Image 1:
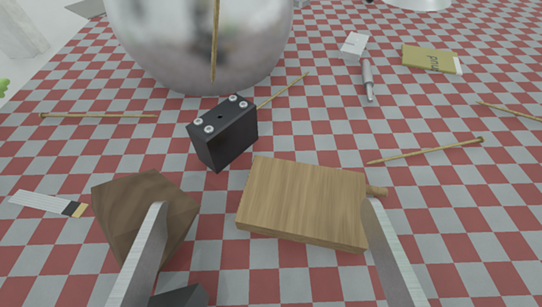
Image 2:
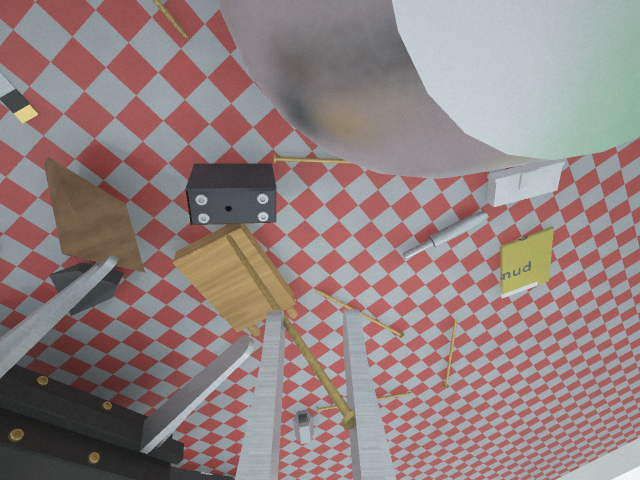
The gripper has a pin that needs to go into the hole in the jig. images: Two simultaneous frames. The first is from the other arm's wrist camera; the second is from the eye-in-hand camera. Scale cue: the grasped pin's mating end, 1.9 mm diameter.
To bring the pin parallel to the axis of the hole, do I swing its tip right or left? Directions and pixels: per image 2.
Right

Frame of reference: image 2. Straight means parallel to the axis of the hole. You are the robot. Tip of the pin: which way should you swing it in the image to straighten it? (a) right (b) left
a
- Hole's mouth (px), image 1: (219, 116)
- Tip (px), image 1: (212, 83)
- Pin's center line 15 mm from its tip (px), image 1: (214, 47)
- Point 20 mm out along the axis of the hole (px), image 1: (211, 82)
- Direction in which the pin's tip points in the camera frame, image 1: [-0.21, 0.78, 0.59]
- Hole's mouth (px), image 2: (228, 209)
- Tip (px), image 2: (226, 234)
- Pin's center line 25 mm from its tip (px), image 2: (252, 272)
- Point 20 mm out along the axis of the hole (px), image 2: (226, 235)
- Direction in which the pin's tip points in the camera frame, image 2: [-0.50, -0.47, 0.73]
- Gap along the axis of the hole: 19.1 mm
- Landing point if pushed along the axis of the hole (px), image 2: (228, 209)
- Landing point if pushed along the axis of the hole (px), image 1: (220, 116)

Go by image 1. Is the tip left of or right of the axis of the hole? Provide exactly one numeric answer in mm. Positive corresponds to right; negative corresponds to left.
+0.1
